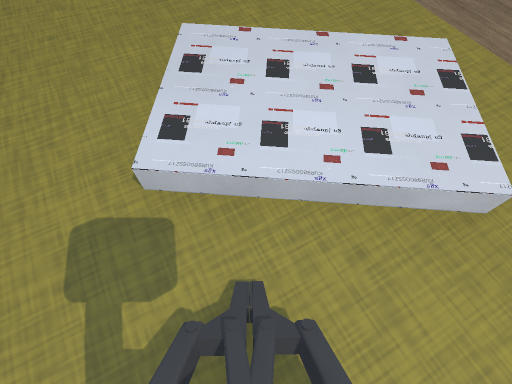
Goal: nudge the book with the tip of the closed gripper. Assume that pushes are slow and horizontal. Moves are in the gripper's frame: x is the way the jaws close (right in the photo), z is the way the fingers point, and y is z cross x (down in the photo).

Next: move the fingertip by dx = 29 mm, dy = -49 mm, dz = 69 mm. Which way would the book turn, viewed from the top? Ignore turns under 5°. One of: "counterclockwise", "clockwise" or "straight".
straight

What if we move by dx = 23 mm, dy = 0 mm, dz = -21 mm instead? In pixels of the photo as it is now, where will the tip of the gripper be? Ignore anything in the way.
(306, 326)

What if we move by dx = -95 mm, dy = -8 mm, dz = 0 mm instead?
(32, 277)
